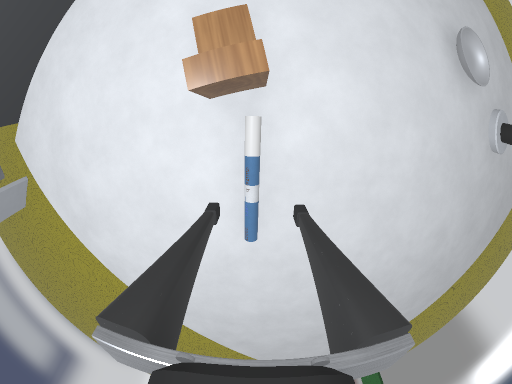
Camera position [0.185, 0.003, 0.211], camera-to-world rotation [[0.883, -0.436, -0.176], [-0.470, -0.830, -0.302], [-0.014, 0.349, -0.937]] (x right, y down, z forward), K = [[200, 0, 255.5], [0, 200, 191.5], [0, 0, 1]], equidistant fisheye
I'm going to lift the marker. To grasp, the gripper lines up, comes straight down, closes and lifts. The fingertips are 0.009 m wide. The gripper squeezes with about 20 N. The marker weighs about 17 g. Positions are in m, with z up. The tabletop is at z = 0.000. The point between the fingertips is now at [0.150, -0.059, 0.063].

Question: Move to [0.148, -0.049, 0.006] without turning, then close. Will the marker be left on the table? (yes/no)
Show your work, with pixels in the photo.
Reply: Open fingertips: [223, 180] and [279, 181]
Their height above the table: 0.006 m
Way in: clear.
The fingers overlap it by 0.010 m from their tips.
Width at the pads: 0.015 m
Once gripped, the pads press on it head-on.
Weight: about 17 g
Center of mass: [251, 182], 0.001 m horizontally from the middle of where it's gripped
The pads can hold that.
Answer: no
